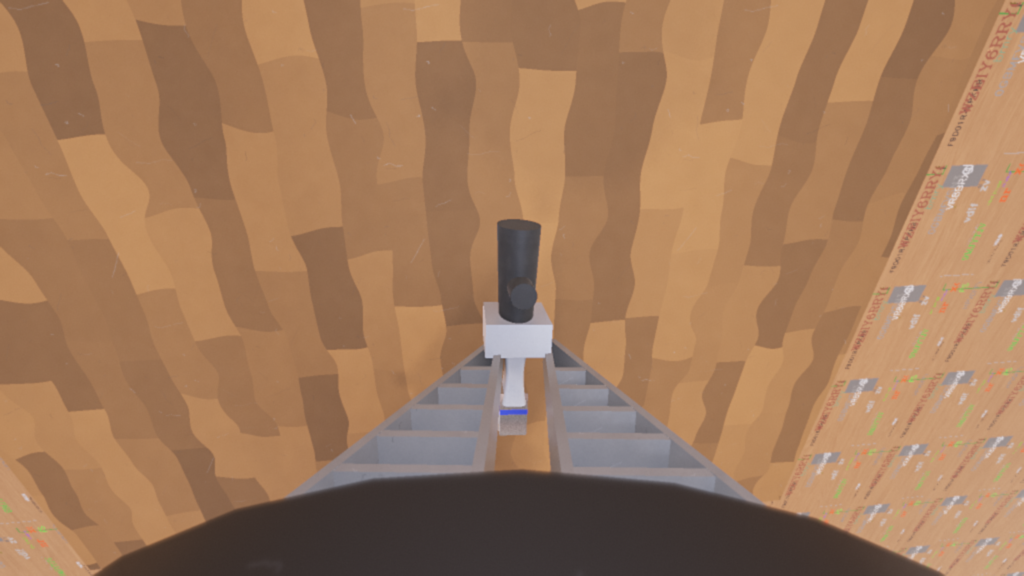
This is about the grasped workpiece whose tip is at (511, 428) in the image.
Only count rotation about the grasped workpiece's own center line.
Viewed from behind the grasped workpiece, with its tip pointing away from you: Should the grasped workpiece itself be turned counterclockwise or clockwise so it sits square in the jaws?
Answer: Clockwise
